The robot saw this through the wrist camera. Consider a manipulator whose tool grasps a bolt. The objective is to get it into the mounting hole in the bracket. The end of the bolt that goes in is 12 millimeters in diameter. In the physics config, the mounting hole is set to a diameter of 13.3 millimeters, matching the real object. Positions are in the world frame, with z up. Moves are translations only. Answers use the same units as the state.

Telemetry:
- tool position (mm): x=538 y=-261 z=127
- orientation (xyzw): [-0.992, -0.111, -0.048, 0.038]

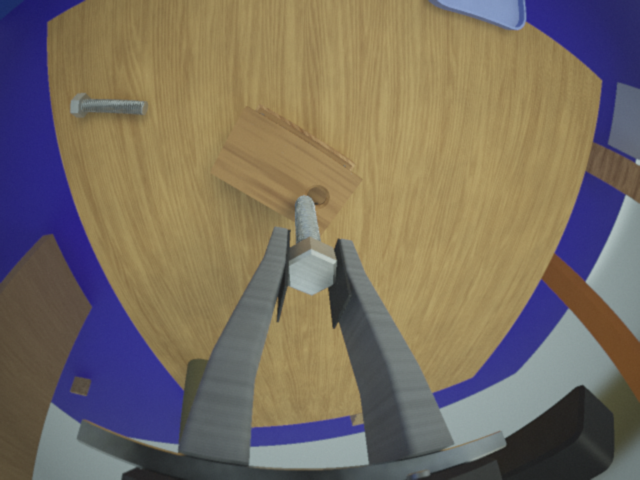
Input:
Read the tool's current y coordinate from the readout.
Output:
-261 mm
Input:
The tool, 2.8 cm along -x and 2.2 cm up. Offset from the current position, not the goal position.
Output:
x=-28 y=0 z=22
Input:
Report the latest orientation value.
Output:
[-0.992, -0.111, -0.048, 0.038]
